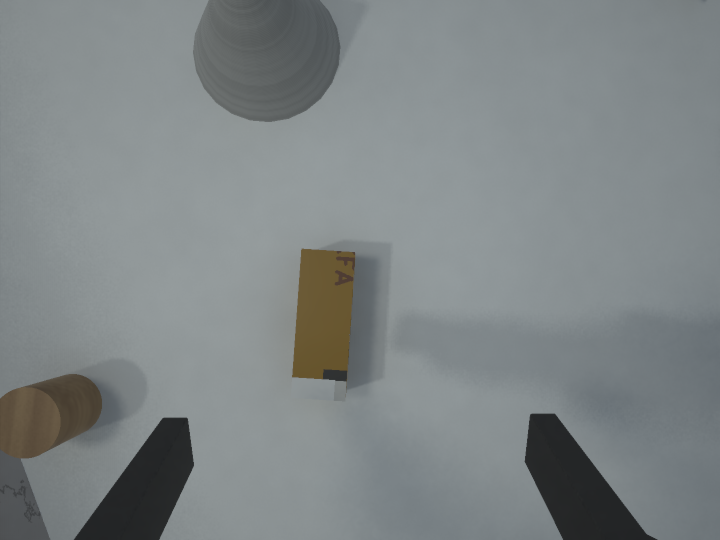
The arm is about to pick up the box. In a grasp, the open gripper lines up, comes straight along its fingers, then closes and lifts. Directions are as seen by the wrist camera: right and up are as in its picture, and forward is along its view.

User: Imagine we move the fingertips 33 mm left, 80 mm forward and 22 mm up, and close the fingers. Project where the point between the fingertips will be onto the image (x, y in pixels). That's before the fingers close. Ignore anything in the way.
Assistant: [285, 325]

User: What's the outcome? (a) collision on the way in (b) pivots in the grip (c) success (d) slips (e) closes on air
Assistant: c

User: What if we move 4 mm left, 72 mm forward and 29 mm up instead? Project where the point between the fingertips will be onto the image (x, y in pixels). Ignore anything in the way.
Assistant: [349, 310]

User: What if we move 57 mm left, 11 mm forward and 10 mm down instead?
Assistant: [165, 462]

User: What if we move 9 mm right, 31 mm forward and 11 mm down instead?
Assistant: [385, 441]

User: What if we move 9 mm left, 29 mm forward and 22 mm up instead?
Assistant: [330, 344]
